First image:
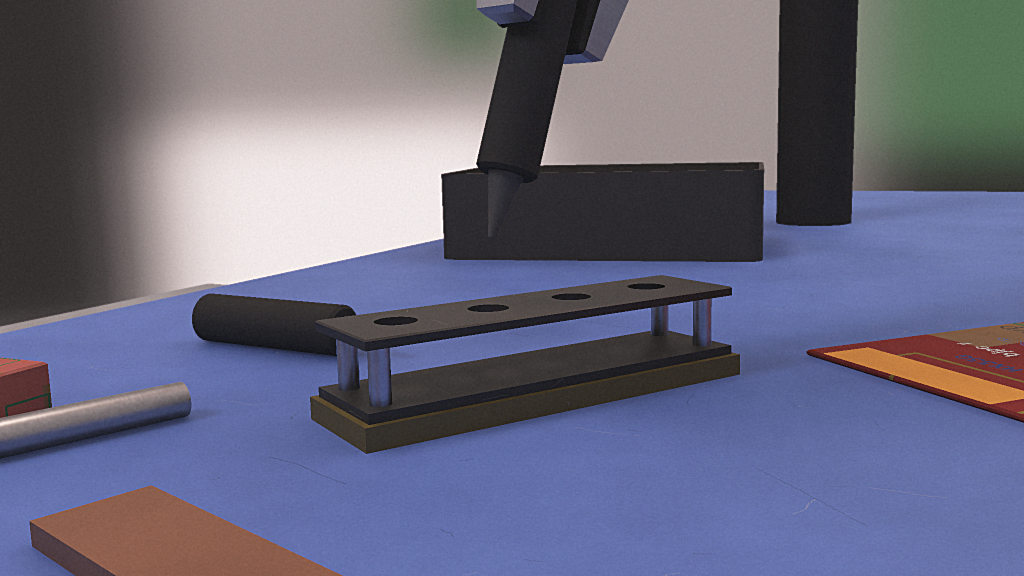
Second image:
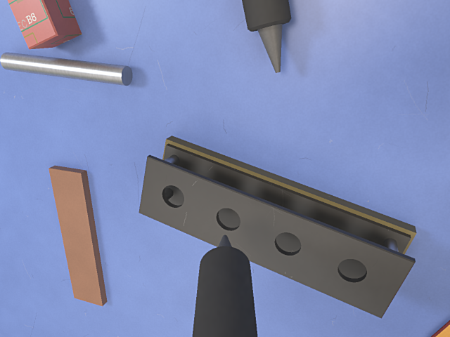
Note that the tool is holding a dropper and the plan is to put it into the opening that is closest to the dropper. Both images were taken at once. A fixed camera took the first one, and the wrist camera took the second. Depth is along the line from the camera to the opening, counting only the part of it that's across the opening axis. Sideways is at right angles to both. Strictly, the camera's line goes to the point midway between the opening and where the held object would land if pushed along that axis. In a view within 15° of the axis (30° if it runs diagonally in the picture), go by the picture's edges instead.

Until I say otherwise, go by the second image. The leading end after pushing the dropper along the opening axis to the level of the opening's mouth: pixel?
[239, 215]
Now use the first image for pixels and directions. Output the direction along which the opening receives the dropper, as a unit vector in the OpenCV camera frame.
[0.02, 0.99, 0.16]
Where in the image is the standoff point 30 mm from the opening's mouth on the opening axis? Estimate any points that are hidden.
[484, 184]
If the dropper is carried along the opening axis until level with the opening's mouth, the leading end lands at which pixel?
[493, 304]
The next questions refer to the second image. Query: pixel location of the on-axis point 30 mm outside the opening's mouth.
[197, 262]
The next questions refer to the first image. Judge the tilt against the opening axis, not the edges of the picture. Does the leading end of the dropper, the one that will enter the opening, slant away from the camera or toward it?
toward
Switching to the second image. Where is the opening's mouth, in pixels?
[228, 219]
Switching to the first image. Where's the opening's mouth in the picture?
[488, 308]
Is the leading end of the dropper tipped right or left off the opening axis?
Left
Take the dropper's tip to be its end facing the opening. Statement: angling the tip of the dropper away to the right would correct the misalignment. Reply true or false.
true
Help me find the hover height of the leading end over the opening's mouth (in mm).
16.7 mm
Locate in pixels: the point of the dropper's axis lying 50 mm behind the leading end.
[535, 44]
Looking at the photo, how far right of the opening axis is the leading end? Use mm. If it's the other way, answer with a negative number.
1.3
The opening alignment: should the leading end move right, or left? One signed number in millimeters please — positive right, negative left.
-1.3
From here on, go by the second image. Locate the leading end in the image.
[224, 237]
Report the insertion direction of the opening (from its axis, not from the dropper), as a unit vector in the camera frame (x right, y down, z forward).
[0.35, -0.35, 0.87]
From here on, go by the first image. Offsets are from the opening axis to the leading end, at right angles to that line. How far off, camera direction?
5.4 mm too far from the camera.
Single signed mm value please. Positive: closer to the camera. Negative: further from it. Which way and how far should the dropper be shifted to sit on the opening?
5.4
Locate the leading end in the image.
[491, 237]
